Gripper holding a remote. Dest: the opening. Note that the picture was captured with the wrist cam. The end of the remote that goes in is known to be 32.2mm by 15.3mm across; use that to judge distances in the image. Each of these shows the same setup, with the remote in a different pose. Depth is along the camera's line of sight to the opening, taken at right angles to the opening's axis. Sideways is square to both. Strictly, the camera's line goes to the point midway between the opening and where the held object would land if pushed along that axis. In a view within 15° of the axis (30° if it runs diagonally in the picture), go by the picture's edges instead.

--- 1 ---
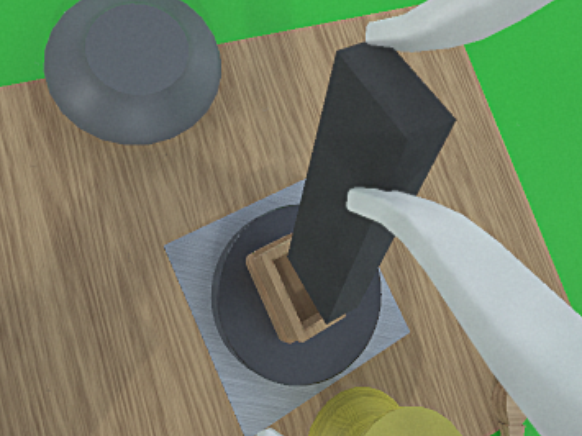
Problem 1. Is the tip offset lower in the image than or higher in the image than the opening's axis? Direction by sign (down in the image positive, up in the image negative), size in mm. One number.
-1.2
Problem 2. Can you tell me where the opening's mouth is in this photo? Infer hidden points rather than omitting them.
(304, 285)

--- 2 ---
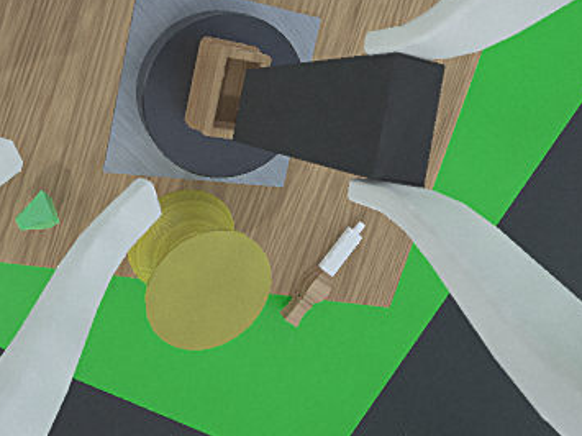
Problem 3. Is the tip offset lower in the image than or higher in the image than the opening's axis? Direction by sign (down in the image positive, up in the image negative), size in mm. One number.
1.0
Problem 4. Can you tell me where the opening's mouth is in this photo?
(237, 95)

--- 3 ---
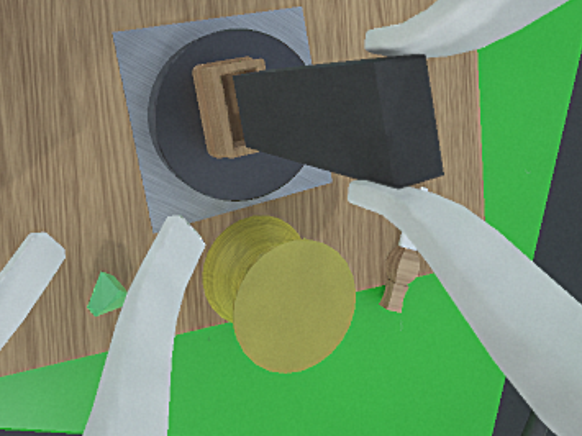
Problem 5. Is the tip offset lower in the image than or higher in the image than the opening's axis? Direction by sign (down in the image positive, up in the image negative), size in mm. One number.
-0.2
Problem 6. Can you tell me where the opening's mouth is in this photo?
(246, 107)
